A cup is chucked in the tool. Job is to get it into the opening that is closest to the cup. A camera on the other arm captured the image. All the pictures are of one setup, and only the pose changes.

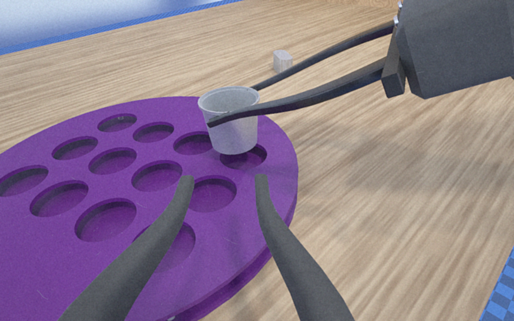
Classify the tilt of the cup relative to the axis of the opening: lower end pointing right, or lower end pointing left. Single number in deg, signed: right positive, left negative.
1
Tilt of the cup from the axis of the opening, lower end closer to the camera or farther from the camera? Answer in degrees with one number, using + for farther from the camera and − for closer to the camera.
0

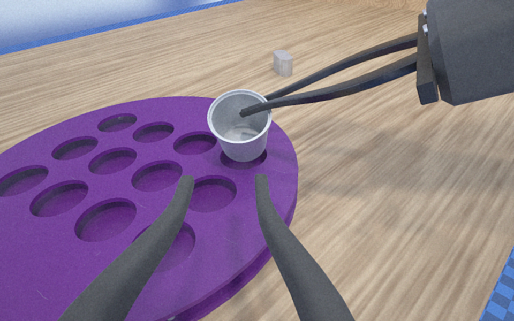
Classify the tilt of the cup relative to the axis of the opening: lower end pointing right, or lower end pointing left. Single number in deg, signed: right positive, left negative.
2
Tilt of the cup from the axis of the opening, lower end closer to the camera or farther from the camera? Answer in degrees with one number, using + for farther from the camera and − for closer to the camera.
27

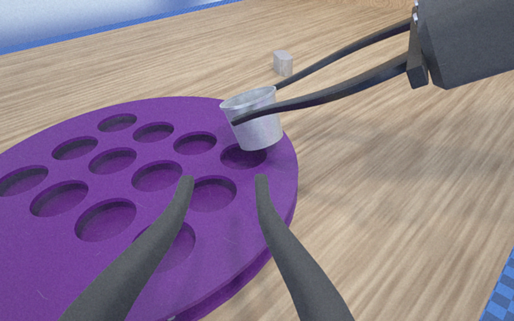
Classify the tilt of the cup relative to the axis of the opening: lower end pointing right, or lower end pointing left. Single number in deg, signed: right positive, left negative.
14
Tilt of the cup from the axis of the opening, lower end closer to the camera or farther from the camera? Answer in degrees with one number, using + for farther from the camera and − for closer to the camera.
-13

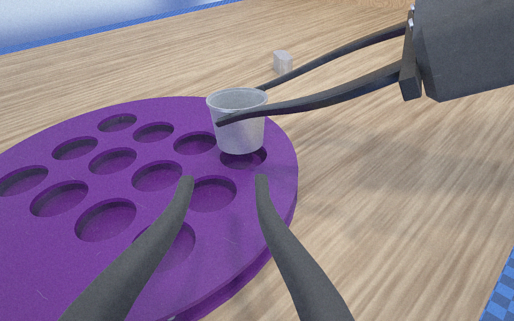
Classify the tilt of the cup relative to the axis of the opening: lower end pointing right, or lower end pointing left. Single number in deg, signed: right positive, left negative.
-2
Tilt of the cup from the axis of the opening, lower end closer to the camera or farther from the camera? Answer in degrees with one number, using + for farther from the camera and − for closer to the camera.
-4

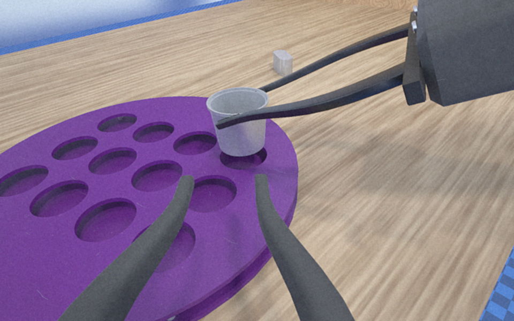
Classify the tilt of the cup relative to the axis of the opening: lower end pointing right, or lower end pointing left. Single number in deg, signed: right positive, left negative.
0
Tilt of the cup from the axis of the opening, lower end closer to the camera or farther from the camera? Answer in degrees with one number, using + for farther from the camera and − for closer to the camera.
0

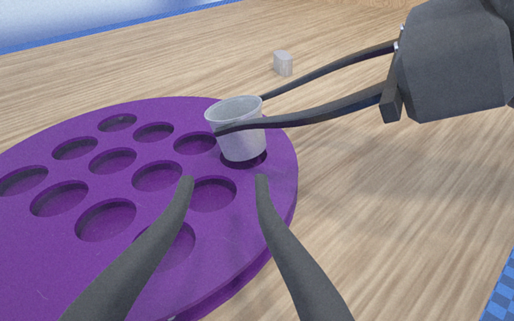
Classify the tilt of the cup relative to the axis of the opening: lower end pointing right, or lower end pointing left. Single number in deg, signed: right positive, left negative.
9
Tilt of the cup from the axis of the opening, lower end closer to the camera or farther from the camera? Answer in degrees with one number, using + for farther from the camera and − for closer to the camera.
-5
